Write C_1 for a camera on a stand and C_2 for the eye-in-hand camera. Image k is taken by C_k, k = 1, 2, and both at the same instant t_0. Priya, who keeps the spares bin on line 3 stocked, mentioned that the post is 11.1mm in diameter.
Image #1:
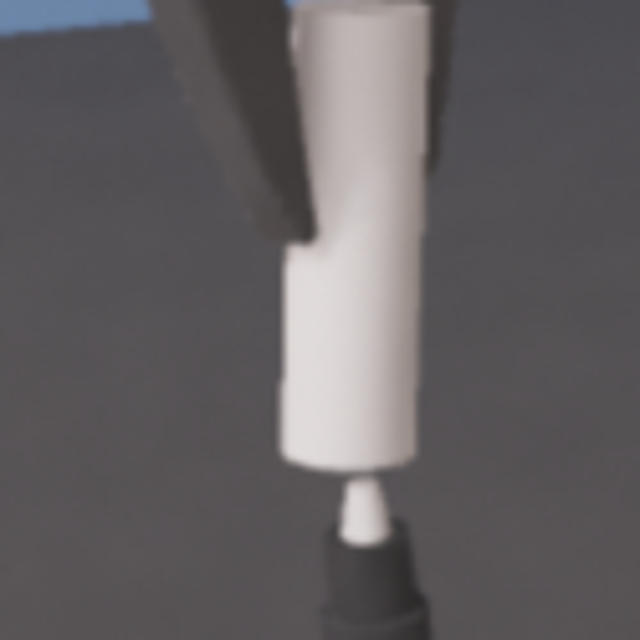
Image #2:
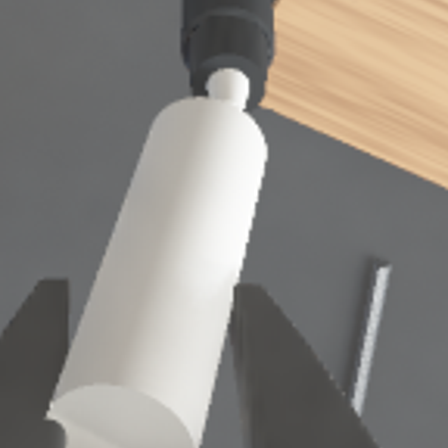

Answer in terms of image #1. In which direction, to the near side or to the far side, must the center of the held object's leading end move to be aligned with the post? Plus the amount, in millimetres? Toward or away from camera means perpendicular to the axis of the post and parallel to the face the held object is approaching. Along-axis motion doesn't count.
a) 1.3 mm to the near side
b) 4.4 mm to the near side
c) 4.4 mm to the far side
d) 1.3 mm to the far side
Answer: b
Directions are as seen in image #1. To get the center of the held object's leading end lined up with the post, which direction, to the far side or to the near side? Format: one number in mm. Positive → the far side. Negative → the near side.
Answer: -4.4
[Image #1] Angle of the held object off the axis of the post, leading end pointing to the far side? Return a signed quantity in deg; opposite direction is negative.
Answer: -7
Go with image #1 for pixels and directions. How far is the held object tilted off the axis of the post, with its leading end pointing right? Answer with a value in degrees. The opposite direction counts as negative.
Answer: -6
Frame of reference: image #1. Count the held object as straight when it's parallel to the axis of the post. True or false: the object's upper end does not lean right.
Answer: false
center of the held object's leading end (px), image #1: (348, 453)
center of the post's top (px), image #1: (363, 484)
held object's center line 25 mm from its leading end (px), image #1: (354, 242)
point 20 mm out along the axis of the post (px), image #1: (348, 320)
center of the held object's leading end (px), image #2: (207, 146)
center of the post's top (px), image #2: (228, 112)
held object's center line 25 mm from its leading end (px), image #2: (170, 269)
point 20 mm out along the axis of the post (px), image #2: (229, 209)
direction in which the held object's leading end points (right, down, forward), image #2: [0.23, -0.43, 0.87]
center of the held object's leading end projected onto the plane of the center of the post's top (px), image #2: (207, 136)
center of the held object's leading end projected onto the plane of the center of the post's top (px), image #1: (350, 471)
